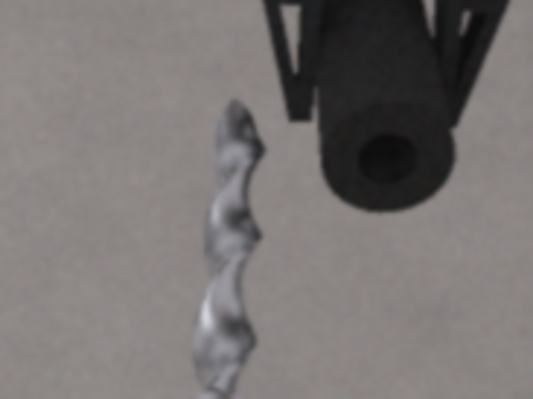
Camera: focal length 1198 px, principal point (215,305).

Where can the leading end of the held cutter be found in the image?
(241,120)

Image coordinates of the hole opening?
(387,159)

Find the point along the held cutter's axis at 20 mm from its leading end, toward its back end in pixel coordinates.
(233,235)

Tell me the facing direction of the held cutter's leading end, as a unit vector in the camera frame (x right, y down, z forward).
[0.06, -0.67, 0.74]

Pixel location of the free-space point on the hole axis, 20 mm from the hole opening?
(404,274)

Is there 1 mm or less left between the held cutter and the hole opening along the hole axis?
yes

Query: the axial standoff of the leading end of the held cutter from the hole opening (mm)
0

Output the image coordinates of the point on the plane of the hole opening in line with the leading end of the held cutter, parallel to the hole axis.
(241,119)

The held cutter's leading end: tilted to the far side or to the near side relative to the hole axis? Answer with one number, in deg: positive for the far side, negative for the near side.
-0.3

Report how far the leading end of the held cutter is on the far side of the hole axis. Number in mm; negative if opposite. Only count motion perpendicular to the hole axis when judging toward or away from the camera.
-7

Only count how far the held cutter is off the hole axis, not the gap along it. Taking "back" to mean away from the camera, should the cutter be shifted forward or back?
back

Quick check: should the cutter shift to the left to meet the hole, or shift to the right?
It should shift to the right.

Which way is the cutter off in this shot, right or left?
It's off to the left.
